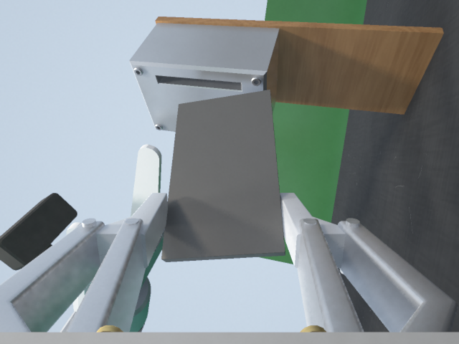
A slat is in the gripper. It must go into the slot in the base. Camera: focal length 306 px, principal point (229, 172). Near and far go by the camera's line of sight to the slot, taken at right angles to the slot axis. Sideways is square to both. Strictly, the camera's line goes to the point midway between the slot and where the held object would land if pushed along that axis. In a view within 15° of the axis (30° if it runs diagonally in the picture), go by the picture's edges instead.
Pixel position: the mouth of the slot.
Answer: (197, 83)

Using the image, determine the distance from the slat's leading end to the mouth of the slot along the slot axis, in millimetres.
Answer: 11.1

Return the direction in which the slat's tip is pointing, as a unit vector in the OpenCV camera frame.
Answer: [0.00, -0.86, 0.50]

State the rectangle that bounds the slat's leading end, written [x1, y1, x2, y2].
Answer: [178, 89, 270, 109]

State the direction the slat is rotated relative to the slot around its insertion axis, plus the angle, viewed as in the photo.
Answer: counterclockwise, 6.7°

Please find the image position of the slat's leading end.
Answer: (224, 99)

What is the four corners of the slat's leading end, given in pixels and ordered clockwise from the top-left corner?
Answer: (178, 103), (269, 89), (270, 96), (181, 109)

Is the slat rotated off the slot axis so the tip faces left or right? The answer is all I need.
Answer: Left

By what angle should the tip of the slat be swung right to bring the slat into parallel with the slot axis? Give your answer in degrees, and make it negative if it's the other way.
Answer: 15.2

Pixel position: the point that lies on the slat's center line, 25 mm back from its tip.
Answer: (223, 135)

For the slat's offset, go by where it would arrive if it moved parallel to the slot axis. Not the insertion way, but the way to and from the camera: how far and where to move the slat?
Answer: 7.4 mm farther from the camera

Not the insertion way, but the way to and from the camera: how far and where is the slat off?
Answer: 7.4 mm too close to the camera

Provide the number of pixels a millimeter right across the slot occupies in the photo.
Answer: 1.7

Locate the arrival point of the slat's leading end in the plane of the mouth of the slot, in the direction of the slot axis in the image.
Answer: (228, 87)

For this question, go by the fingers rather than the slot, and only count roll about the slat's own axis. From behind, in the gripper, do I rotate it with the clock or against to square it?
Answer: with

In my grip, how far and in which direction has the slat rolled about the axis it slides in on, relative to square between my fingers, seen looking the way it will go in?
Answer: 12.4° counterclockwise

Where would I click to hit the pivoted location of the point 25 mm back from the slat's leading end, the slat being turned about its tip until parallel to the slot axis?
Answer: (211, 130)
